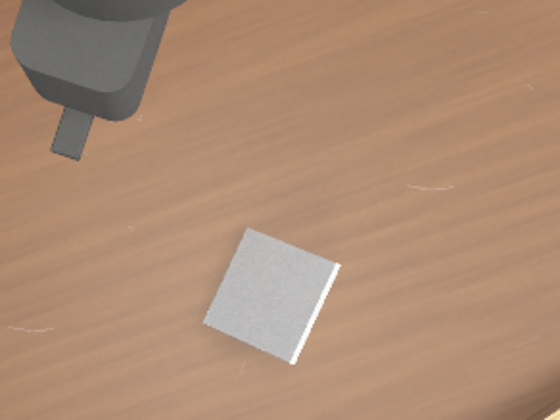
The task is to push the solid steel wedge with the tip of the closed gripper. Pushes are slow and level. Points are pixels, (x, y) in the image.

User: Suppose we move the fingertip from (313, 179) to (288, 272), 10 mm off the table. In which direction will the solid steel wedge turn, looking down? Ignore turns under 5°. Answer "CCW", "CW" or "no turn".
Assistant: no turn
